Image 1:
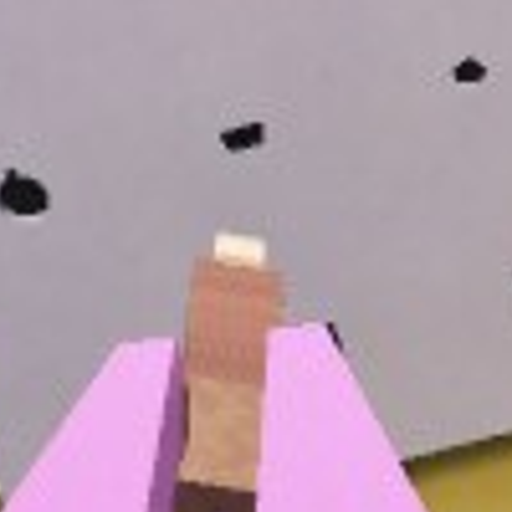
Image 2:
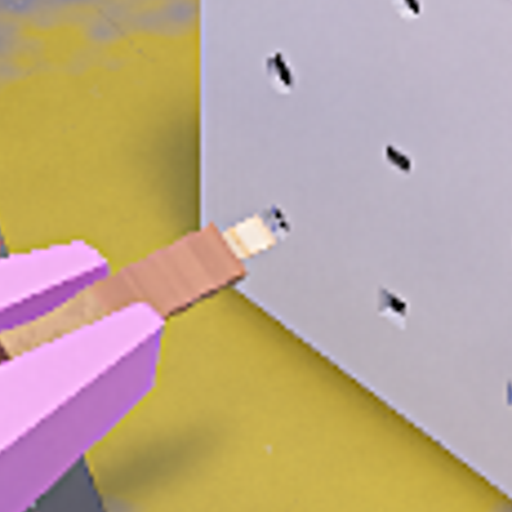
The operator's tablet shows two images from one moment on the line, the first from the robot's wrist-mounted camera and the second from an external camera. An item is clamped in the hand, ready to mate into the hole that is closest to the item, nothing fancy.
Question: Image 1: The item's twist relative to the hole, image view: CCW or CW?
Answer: CW

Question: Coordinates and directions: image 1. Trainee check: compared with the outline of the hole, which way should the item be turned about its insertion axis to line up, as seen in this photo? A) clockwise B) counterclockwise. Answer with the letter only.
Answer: B

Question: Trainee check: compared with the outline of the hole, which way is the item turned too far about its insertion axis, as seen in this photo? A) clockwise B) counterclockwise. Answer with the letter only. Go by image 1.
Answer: A
